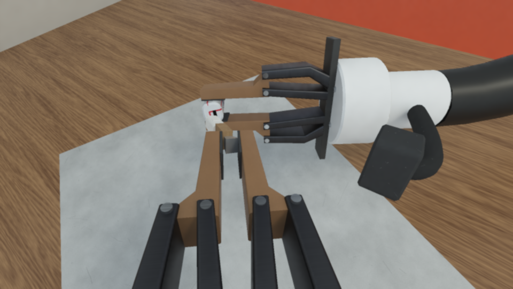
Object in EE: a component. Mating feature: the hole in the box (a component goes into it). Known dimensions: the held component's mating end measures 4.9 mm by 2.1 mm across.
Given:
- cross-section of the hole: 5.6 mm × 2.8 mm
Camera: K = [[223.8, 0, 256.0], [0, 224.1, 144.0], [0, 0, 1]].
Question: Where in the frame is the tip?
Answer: [207, 117]

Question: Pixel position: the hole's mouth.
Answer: [214, 113]

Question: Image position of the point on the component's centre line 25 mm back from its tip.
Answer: [215, 126]

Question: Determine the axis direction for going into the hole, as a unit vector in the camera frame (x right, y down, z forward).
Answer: [-0.10, -0.48, 0.87]

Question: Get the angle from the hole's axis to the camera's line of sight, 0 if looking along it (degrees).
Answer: 21 degrees

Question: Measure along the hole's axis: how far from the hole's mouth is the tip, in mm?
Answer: 11 mm

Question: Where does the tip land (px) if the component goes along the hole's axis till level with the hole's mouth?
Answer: [208, 112]

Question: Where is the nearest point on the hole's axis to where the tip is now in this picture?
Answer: [214, 118]

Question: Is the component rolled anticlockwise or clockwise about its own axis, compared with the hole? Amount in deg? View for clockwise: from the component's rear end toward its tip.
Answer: Can't tell exactly from this view: probably between 24 degrees clockwise and 22 degrees anticlockwise. A closer look or another angle would help.

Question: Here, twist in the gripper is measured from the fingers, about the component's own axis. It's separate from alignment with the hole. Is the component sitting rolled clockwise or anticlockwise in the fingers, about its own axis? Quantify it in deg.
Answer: Unclear from this view: probably between 36 degrees clockwise and 10 degrees anticlockwise. A closer look or another angle would help.

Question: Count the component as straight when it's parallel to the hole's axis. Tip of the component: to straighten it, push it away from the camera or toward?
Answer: Toward

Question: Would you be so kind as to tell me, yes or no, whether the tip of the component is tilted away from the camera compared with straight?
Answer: Yes

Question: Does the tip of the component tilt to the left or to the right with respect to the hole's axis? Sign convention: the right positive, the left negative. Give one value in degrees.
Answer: -16

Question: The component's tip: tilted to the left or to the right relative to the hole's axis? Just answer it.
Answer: Left
